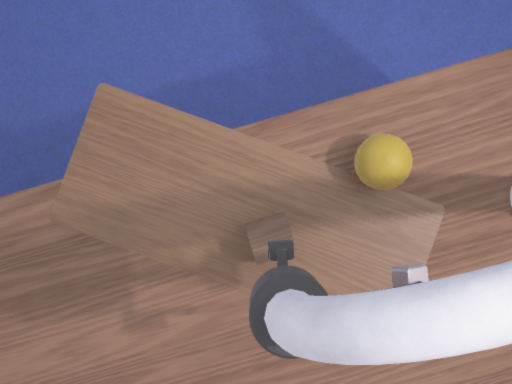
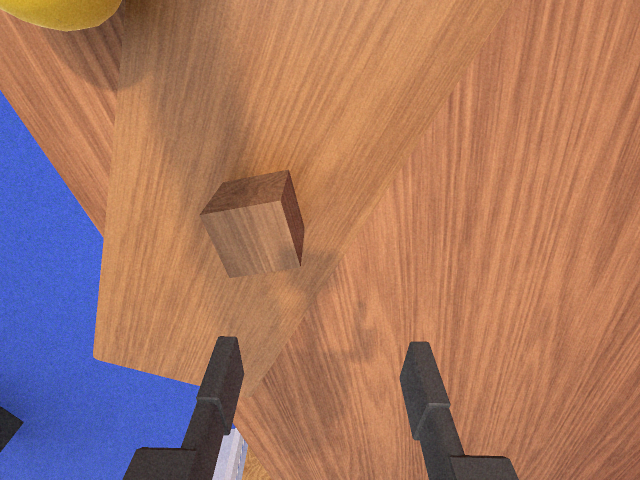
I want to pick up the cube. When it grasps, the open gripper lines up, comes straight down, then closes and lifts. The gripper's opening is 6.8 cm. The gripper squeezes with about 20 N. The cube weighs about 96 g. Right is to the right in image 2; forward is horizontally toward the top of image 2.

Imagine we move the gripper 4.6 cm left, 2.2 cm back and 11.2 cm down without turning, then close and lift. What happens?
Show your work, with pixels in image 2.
Open fingertips: (219, 246) and (307, 248)
Their height above the table: 3.4 cm
Way in: clear.
The fingers overlap it by 2.0 cm from their tips.
Width at the pads: 5.8 cm
Once gripped, the pads press on it about 5° from head-on.
Weight: about 96 g
Center of mass: (259, 222), 1.9 cm horizontally from the middle of where it's gripped
The pads can hold that.
Answer: It's held firmly, and lifts cleanly.

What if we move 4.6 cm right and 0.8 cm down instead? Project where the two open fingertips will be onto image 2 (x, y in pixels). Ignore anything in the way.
(350, 342) and (505, 346)

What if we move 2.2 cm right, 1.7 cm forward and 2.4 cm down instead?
(297, 287) and (447, 291)

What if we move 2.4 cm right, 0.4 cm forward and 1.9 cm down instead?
(302, 316) and (448, 320)

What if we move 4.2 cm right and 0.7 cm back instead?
(340, 367) and (497, 371)

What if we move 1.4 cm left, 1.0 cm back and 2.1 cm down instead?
(226, 330) and (363, 333)

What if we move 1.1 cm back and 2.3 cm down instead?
(255, 329) and (390, 333)

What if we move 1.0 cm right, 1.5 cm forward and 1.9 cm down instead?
(268, 297) and (421, 301)

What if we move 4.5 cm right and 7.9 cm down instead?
(341, 248) and (447, 251)
